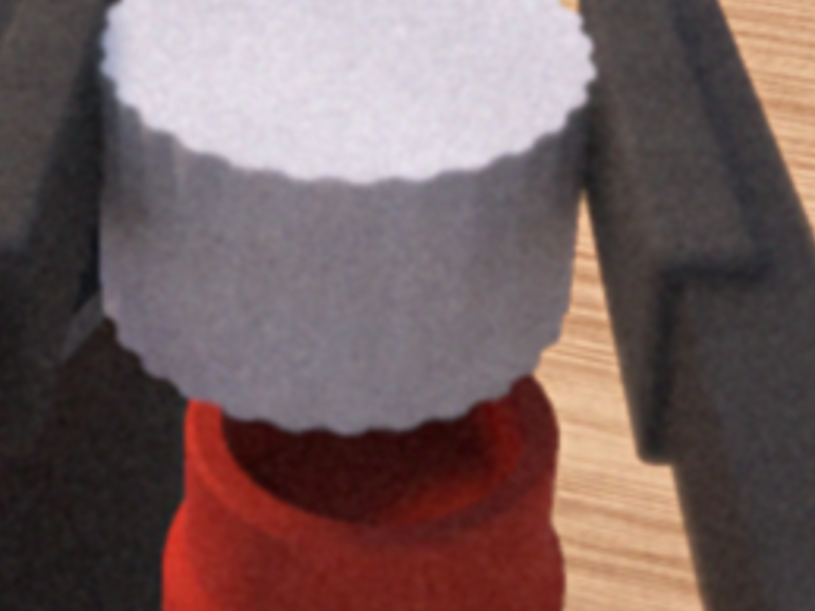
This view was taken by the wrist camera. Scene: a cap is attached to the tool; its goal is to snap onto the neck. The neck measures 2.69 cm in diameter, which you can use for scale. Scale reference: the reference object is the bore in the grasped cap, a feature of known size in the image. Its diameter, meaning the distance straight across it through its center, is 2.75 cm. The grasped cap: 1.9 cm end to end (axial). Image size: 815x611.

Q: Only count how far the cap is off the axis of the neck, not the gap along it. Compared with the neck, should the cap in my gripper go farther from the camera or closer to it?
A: It should go closer to the camera.
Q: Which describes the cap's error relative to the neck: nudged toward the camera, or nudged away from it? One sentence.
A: It's nudged away from the camera.
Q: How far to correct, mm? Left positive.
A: -3 mm
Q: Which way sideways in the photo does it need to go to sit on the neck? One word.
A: right
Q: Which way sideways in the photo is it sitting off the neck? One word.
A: left
